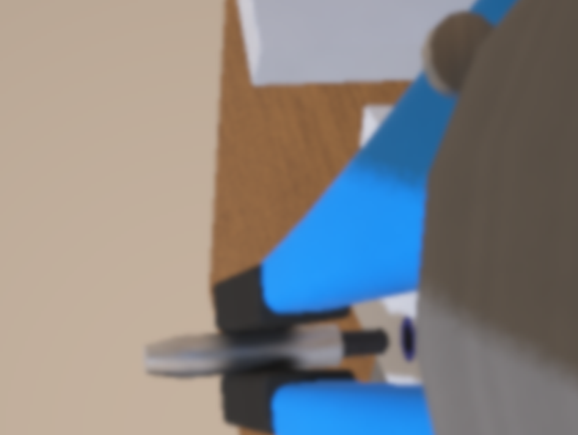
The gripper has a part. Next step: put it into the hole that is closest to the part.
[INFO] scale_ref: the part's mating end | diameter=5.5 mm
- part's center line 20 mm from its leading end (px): (293, 348)
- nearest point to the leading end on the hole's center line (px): (385, 341)
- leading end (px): (385, 341)
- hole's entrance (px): (408, 339)

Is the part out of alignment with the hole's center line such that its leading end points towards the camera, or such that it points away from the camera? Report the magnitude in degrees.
4° away
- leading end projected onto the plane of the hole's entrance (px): (408, 339)
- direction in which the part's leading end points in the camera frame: [0.97, -0.10, 0.23]
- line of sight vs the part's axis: 68°

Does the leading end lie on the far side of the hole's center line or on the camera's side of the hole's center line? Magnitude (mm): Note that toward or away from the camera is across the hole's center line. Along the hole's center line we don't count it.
0.1 mm to the camera's side
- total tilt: 4°
